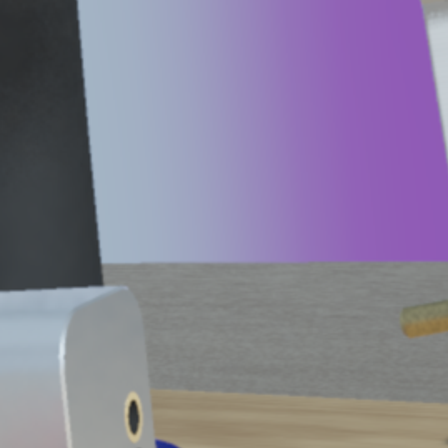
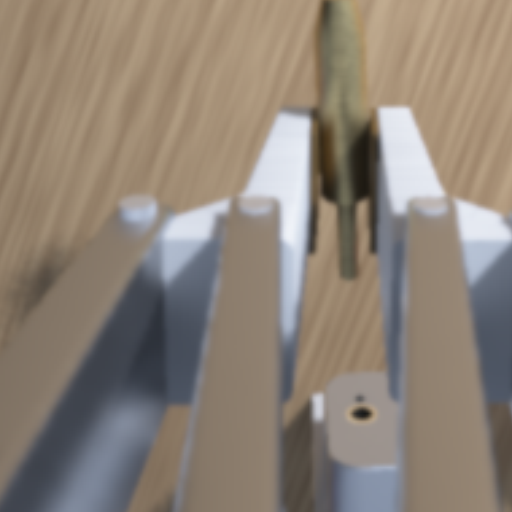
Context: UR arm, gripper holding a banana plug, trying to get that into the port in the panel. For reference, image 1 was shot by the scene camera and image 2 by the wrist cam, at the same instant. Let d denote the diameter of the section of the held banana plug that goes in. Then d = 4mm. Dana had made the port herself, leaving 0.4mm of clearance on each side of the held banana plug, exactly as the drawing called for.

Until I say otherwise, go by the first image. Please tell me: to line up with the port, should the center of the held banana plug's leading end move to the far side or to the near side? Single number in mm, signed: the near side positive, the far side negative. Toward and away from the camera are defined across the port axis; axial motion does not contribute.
+1.7
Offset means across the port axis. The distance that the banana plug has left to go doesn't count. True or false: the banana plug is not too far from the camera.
False
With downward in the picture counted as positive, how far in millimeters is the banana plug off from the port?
-10.8 mm
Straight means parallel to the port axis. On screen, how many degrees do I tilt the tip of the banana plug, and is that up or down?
8°, up
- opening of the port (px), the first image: (133, 417)
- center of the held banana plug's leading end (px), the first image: (402, 323)
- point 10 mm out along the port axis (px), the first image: (207, 415)
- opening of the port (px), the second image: (361, 413)
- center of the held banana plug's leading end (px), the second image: (349, 276)
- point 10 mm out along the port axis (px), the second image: (362, 369)
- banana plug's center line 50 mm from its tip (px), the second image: (339, 31)
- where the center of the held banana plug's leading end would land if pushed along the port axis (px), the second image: (347, 445)
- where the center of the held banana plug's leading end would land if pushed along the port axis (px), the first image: (134, 335)
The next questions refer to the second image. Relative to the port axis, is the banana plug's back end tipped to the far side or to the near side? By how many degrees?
near side, 8°
